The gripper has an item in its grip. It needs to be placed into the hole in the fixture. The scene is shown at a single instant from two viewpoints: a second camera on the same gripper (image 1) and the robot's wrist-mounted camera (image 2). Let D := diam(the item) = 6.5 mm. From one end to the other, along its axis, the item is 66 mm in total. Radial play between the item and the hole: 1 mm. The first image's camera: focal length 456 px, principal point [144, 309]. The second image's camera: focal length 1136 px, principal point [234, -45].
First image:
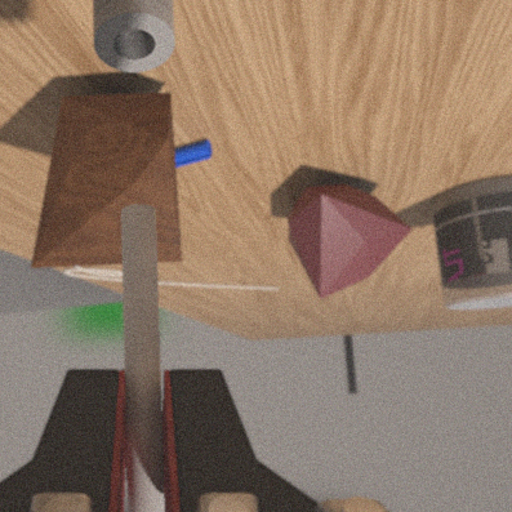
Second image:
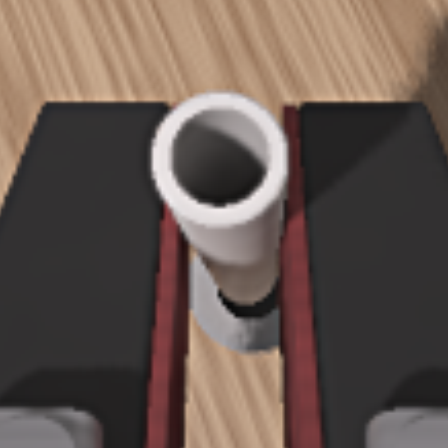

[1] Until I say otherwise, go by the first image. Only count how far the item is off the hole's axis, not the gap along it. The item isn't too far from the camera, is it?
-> No, it isn't.
